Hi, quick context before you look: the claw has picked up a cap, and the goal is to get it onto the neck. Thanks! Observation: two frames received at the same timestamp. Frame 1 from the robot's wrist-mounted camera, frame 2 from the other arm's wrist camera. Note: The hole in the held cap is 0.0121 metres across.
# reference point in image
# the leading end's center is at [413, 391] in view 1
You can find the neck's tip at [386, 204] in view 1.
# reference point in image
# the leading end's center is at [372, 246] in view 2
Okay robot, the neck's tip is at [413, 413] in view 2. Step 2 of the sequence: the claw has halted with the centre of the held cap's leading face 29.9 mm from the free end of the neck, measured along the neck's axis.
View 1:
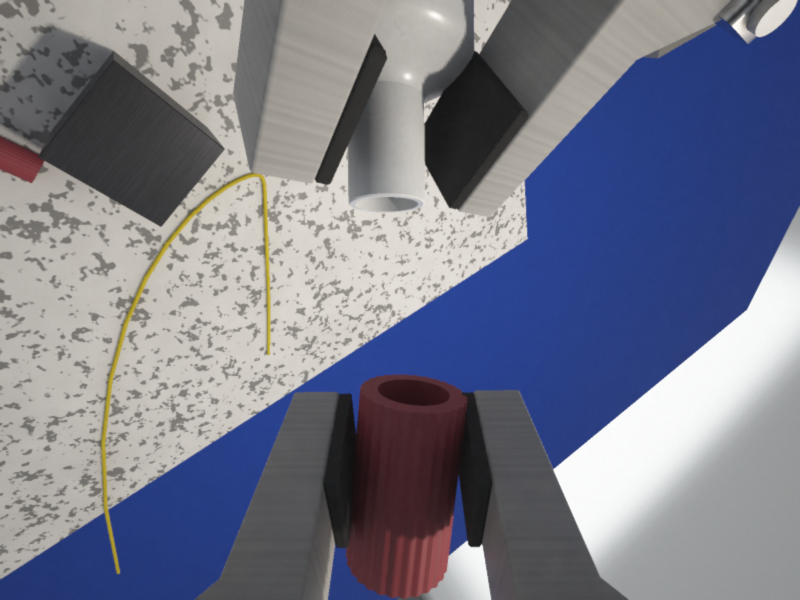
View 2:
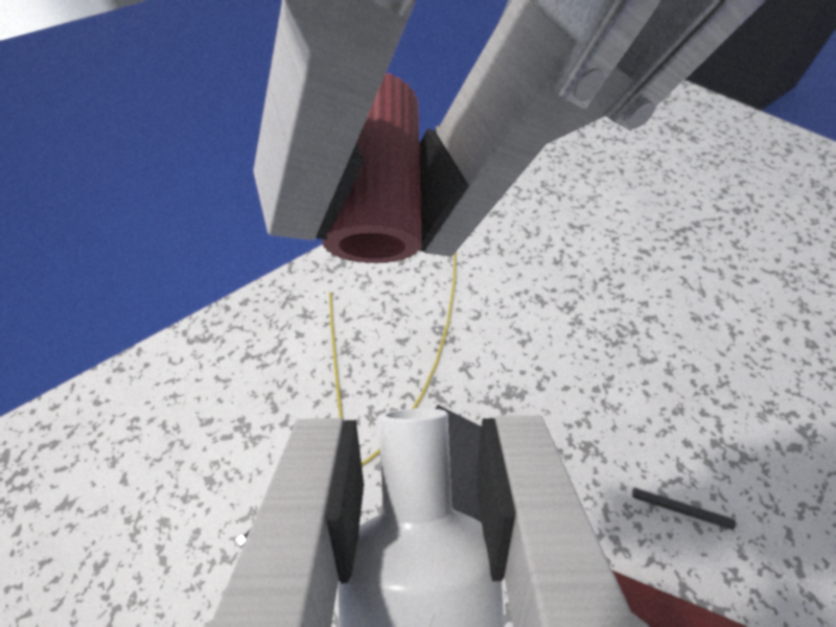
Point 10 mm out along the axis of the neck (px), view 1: [387, 270]
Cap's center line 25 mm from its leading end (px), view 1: [399, 529]
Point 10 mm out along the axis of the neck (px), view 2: [411, 355]
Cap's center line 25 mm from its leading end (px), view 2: [373, 127]
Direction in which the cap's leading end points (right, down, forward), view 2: [0.02, 0.97, -0.23]
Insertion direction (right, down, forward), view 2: [0.04, 1.00, -0.08]
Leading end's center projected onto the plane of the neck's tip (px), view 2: [377, 413]
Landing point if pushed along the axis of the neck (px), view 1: [411, 212]

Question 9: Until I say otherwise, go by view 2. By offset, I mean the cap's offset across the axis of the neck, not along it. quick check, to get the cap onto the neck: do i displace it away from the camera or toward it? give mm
toward the camera, 2.6 mm

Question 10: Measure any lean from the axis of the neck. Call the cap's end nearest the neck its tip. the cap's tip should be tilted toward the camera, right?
no

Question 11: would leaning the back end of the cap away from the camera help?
no

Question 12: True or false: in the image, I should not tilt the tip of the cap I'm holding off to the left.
True

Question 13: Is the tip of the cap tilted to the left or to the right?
The tip is tilted to the left.
